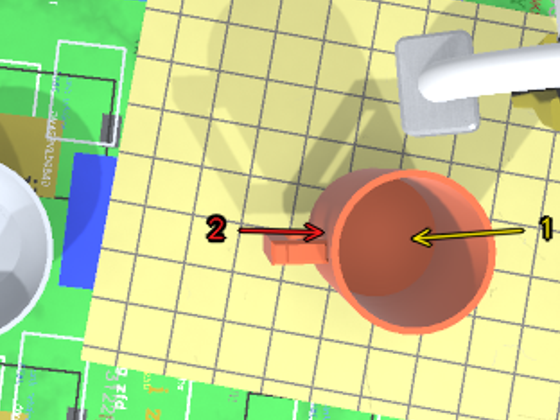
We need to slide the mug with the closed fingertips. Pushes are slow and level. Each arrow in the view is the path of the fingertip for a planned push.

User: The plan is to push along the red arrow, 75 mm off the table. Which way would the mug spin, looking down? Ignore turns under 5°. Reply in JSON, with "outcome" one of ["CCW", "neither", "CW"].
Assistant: {"outcome": "neither"}
